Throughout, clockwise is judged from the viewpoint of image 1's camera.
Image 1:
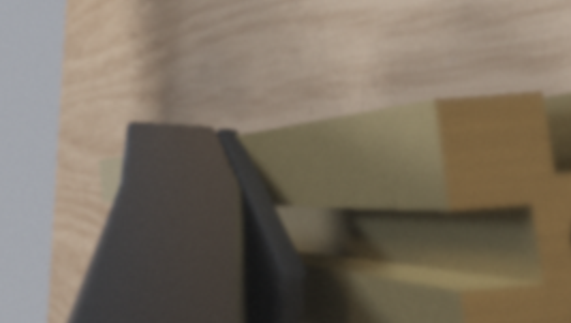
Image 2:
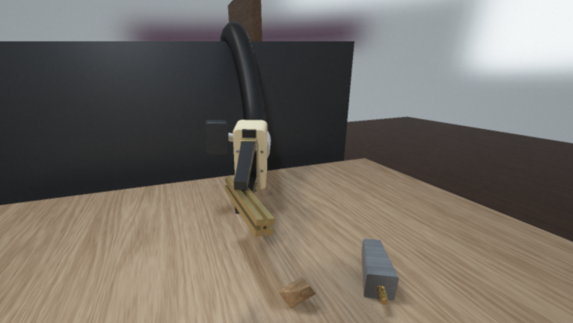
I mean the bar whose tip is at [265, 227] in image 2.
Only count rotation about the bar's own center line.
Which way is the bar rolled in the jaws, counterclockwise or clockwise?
Counterclockwise
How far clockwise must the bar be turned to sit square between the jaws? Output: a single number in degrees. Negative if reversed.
8.2
